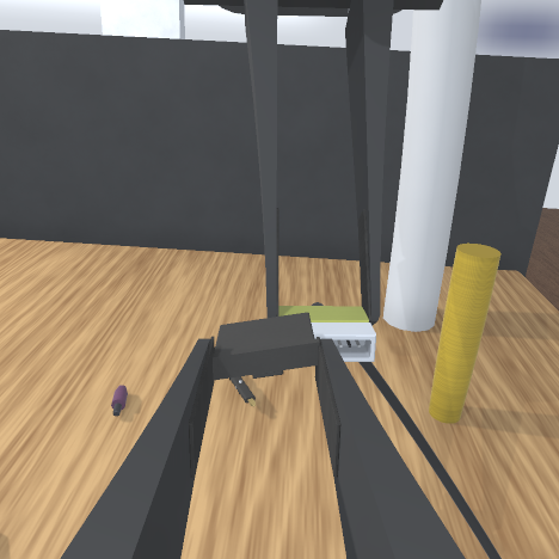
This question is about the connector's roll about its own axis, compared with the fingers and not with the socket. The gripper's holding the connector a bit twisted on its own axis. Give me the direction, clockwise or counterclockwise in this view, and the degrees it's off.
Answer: Counterclockwise, 9°
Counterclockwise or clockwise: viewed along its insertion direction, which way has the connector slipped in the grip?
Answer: It has slipped counterclockwise in the grip.
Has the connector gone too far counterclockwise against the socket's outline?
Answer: Yes
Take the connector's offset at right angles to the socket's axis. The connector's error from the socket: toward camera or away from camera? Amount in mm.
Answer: Toward camera, 10.4 mm.
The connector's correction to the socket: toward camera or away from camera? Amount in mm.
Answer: Away from camera, 10.4 mm.
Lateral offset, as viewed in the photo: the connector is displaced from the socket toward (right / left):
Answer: Left
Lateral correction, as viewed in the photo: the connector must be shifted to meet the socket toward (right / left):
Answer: Right
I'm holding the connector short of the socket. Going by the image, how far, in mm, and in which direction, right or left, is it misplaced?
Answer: 15.3 mm, left
